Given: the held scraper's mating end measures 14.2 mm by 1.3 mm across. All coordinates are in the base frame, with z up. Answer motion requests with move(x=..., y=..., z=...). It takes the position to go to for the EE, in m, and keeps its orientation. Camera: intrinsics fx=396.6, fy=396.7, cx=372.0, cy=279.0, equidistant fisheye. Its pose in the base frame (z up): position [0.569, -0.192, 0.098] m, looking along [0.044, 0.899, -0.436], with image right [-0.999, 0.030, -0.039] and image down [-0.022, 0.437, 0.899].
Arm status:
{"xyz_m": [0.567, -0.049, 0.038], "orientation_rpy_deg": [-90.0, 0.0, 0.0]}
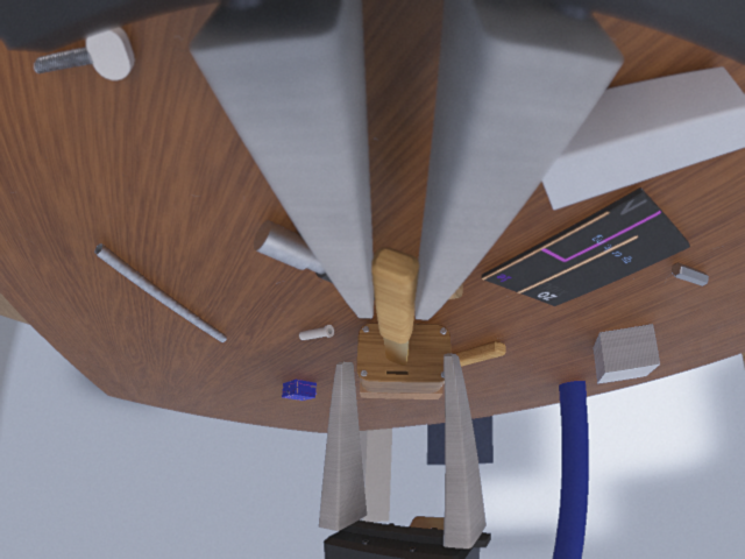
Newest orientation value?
[-90.0, 0.0, 0.0]
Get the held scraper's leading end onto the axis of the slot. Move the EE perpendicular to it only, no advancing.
move(x=0.566, y=-0.049, z=0.041)
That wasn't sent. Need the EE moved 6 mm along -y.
move(x=0.567, y=-0.055, z=0.038)
